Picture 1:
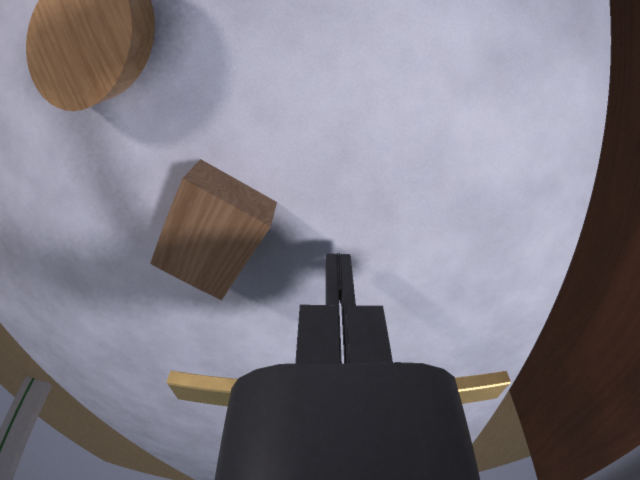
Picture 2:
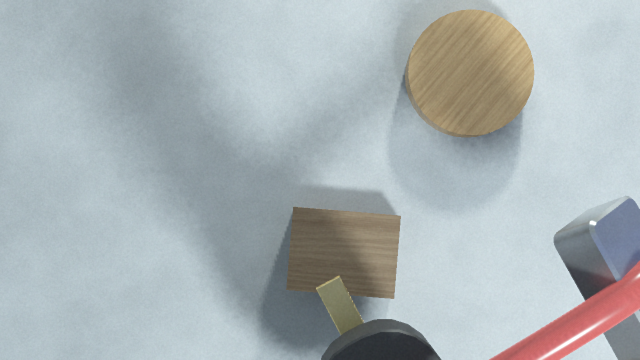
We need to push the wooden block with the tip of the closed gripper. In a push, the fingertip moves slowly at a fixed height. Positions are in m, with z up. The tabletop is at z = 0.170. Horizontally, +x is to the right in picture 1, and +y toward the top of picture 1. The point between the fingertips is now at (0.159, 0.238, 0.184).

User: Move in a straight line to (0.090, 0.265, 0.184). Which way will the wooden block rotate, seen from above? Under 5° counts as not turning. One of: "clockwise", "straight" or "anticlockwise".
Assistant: anticlockwise
